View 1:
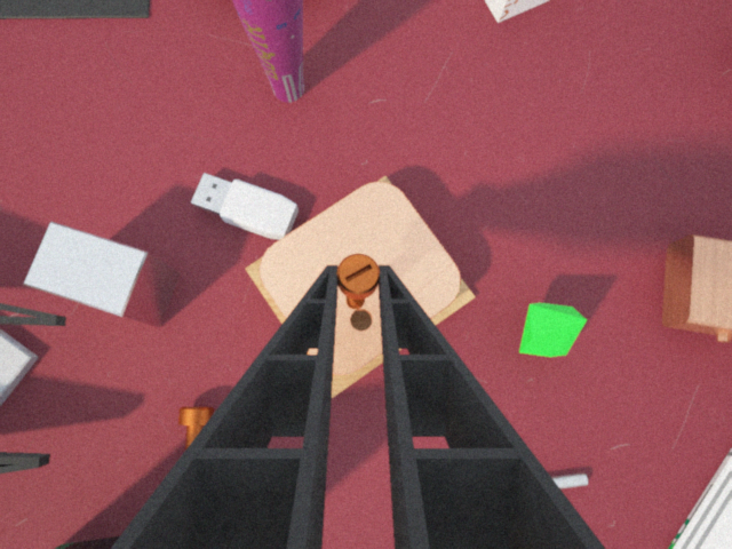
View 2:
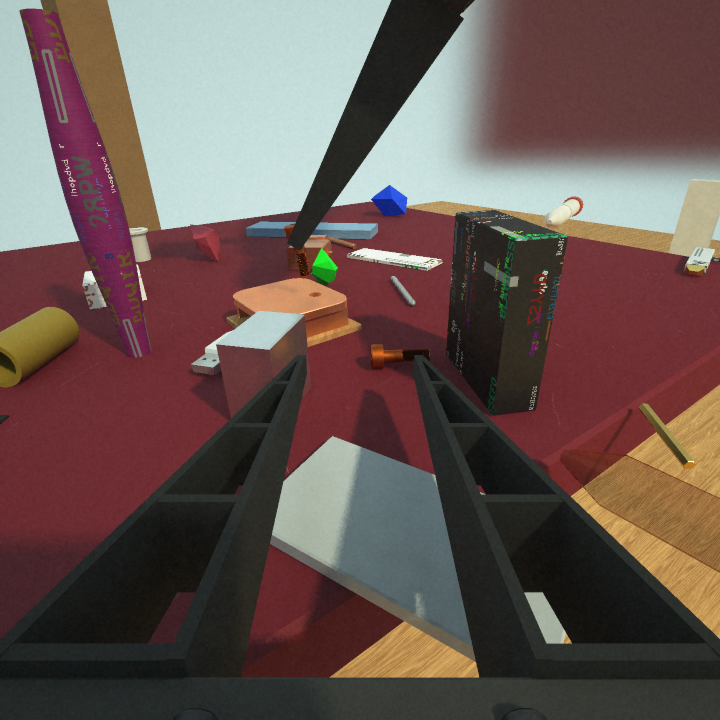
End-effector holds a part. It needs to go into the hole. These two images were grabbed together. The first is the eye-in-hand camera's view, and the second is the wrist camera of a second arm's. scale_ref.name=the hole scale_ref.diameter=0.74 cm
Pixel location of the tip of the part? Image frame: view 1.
[355, 300]
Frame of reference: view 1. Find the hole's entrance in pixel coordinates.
[361, 319]
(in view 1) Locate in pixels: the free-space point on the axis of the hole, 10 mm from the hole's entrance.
[361, 316]
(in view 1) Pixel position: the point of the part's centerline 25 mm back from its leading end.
[358, 275]
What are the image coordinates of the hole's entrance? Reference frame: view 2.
[315, 294]
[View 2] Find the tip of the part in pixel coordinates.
[305, 275]
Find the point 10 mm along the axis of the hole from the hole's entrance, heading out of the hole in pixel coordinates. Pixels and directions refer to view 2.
[313, 277]
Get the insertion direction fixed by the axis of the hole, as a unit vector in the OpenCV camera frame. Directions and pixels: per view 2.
[0.03, 0.88, 0.46]
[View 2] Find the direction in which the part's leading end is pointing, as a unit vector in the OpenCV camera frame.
[0.16, 0.89, 0.43]
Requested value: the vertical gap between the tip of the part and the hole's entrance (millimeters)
11.8 mm
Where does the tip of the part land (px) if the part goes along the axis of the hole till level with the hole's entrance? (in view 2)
[307, 296]
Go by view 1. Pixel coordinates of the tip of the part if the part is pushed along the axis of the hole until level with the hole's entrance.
[355, 305]
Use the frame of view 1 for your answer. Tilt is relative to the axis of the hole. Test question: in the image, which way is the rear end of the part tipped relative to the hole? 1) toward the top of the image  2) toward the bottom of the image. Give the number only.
1
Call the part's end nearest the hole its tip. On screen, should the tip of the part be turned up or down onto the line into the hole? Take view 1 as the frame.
up
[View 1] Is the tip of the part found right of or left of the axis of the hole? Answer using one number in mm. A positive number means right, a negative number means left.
-2.0
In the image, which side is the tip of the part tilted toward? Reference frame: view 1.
Left
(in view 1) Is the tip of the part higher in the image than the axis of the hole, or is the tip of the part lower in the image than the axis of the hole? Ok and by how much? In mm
Higher, 4.5 mm
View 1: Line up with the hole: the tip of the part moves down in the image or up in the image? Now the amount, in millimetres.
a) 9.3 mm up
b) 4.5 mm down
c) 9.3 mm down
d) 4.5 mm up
b
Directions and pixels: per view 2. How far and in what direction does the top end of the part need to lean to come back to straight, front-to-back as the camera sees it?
3° toward the camera
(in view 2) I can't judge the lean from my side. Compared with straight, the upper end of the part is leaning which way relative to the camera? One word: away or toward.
away
